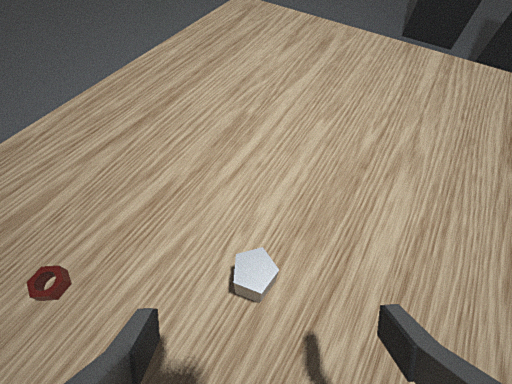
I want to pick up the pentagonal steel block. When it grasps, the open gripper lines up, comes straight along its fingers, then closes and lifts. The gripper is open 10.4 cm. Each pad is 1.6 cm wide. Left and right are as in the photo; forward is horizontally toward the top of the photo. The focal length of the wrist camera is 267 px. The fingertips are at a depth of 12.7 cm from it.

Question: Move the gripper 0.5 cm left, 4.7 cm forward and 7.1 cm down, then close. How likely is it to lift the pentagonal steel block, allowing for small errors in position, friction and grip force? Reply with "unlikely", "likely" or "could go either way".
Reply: could go either way
